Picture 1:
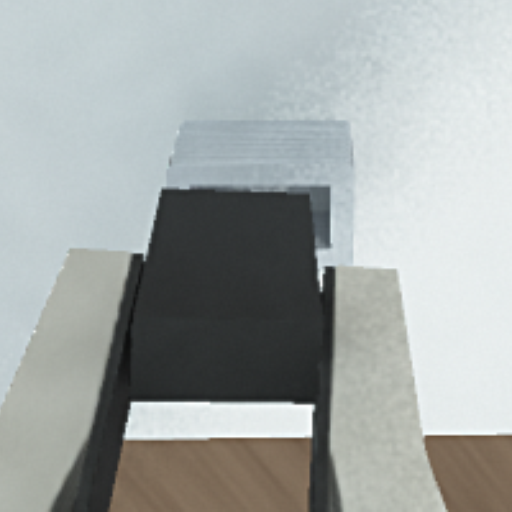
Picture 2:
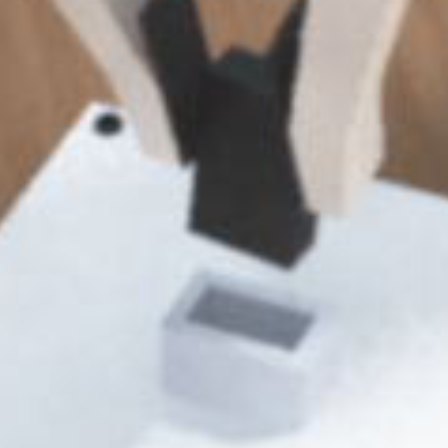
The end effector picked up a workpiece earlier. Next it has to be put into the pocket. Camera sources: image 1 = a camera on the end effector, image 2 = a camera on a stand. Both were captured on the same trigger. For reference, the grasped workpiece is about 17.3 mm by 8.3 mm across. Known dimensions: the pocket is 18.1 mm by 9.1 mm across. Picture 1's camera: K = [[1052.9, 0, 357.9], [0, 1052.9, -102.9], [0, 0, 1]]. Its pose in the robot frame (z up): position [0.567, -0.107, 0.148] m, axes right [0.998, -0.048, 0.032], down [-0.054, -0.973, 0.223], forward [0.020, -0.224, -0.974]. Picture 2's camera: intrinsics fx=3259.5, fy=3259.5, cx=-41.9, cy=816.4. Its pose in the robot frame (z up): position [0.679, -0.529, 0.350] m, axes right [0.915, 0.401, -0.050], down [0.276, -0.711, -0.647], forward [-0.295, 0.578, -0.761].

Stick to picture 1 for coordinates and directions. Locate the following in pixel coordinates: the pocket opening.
(261, 217)
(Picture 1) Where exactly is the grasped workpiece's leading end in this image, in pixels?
(233, 224)
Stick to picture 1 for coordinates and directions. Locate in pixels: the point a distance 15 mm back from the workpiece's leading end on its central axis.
(230, 288)
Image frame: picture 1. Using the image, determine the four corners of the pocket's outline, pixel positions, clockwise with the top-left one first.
(189, 186), (331, 185), (330, 248), (191, 249)
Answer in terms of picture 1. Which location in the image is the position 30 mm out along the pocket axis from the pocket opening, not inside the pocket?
(243, 371)
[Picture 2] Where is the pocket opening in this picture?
(250, 317)
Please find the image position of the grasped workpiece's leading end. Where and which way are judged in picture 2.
(250, 238)
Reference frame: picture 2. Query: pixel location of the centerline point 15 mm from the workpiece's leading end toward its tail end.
(261, 154)
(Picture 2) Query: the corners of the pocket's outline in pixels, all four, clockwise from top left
(208, 283), (318, 315), (294, 352), (183, 320)
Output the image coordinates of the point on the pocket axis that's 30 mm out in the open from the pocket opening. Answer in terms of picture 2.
(254, 157)
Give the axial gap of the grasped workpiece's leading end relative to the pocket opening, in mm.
10
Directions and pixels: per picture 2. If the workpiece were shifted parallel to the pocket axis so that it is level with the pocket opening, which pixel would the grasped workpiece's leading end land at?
(249, 292)
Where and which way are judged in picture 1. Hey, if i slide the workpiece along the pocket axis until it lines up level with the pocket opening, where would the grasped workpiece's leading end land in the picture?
(240, 181)
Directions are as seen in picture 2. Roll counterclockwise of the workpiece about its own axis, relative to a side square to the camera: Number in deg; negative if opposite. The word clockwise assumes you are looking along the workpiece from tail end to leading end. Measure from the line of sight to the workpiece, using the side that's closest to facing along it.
-23
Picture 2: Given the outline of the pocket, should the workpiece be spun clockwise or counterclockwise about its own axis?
counterclockwise
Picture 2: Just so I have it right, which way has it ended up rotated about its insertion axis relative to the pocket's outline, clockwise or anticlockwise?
Clockwise
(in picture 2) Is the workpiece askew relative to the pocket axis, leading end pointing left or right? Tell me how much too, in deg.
5 deg left
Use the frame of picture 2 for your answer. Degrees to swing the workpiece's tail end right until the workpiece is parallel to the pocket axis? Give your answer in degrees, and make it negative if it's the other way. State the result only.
-5
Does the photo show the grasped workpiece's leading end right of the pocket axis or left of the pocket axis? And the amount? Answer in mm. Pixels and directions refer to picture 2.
0 mm
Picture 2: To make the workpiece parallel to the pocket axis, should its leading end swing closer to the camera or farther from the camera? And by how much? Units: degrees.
3 deg farther
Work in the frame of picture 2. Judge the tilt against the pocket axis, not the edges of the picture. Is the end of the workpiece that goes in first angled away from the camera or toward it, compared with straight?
toward
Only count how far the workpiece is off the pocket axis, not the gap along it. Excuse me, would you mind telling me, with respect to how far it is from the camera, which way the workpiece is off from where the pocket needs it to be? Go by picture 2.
Too far from the camera
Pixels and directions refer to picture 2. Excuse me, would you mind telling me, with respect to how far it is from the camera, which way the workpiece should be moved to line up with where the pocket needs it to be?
Nearer the camera
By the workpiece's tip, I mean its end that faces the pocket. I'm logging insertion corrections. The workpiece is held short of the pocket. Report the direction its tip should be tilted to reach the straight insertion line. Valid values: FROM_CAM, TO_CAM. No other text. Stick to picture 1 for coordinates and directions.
TO_CAM
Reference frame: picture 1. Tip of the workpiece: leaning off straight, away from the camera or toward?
Away
